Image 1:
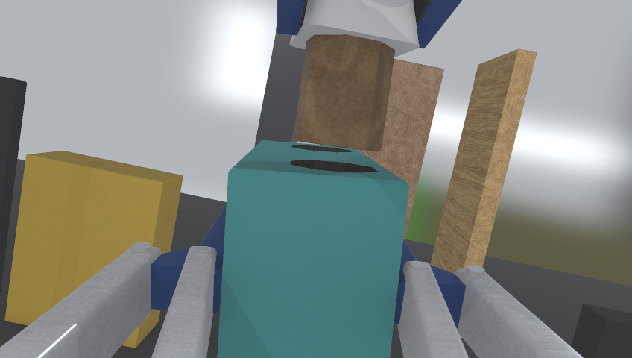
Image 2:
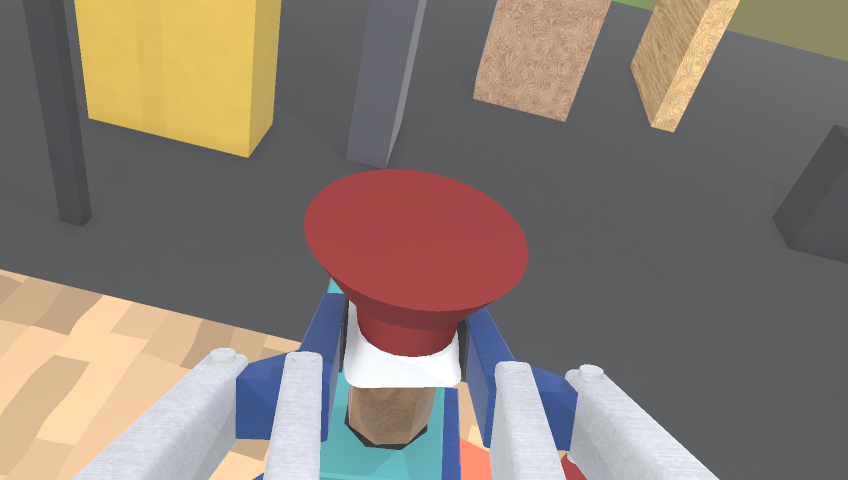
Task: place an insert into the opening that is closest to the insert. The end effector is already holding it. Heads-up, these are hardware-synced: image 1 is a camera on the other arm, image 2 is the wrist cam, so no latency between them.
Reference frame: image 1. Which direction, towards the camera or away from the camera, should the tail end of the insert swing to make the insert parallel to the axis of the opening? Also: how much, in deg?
4.5 degrees towards
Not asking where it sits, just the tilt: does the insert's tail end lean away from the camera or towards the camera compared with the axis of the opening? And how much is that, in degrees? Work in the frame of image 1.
4.5 degrees away
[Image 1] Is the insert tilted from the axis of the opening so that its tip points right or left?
left
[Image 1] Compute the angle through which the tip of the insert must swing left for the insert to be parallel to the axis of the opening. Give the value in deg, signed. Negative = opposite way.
-2.4
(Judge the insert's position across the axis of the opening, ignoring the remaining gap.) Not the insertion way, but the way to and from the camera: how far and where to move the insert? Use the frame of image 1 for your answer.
4.4 mm farther from the camera
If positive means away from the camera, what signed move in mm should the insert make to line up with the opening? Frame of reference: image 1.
+4.4 mm
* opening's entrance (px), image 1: (332, 165)
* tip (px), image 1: (336, 146)
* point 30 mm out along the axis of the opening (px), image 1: (342, 59)
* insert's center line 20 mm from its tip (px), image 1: (346, 73)
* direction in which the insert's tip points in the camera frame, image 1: [-0.13, 0.99, 0.06]
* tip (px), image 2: (387, 413)
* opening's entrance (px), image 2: (387, 413)
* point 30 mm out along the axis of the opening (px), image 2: (393, 344)
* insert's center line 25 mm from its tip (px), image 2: (397, 350)
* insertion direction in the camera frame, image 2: [-0.09, 0.78, 0.62]
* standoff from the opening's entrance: 6.0 mm
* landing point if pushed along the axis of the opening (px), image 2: (386, 425)
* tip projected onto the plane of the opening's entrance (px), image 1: (334, 167)
